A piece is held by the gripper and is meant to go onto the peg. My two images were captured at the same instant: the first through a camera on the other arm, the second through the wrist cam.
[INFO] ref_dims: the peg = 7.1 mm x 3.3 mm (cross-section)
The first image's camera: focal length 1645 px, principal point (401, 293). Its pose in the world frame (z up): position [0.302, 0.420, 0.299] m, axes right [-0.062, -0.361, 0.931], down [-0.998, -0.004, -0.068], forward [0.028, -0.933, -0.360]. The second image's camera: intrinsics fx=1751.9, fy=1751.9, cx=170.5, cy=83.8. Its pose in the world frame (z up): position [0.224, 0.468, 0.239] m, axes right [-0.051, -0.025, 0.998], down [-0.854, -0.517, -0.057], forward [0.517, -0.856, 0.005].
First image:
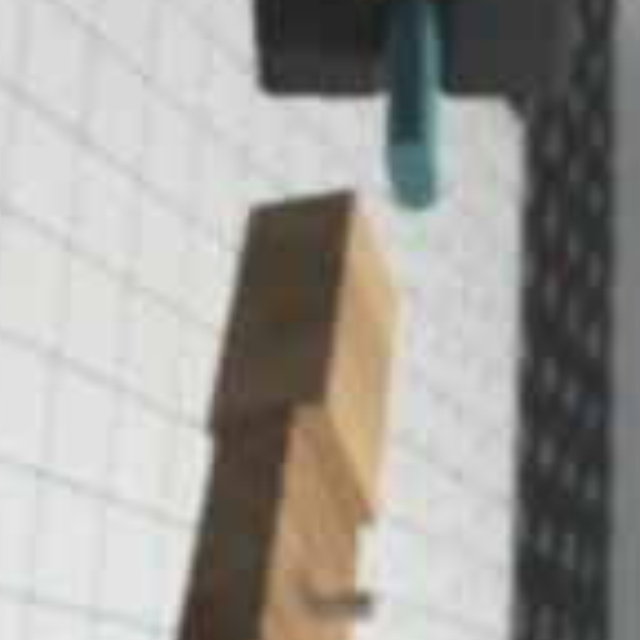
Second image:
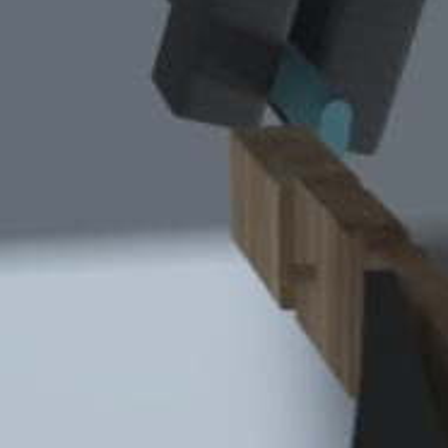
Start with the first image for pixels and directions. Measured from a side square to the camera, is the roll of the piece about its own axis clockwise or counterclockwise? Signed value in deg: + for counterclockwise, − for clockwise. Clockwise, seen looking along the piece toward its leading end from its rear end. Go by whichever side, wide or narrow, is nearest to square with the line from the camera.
24

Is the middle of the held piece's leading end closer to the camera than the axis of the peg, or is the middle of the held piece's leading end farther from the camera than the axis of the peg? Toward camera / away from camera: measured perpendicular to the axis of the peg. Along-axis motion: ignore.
farther

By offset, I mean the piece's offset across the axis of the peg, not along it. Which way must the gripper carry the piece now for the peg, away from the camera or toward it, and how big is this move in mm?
Toward the camera, 6.1 mm.

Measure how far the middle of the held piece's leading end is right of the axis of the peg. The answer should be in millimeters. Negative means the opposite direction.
-6.2

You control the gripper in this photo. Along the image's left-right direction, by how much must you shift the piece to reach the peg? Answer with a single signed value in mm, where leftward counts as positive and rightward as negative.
-6.2 mm

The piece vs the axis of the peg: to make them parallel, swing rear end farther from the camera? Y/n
yes

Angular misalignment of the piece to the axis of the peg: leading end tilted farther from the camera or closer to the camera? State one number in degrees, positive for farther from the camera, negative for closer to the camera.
6

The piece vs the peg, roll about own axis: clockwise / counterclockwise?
counterclockwise

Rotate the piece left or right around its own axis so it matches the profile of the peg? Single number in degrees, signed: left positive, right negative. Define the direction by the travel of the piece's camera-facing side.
-6

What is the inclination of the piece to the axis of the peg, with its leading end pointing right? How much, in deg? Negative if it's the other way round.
3
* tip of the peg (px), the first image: (412, 178)
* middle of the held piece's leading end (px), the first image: (325, 254)
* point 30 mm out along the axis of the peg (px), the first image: (409, 522)
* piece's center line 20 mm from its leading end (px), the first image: (296, 453)
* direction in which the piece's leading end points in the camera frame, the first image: [0.06, -0.68, 0.73]
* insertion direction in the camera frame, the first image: [0.01, -0.75, 0.66]
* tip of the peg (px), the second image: (334, 132)
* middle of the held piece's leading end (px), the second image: (267, 180)
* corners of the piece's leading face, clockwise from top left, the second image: (227, 127), (305, 122), (306, 233), (229, 239)
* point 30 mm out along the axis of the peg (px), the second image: (430, 250)
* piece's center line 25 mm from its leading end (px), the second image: (331, 256)
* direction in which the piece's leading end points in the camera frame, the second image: [-0.18, -0.22, 0.96]
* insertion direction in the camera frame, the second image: [-0.20, -0.33, 0.92]
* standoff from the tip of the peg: 2.2 mm
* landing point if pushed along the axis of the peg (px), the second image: (262, 172)
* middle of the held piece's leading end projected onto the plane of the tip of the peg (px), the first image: (326, 232)

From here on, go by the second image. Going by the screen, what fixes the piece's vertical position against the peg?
Bring it higher
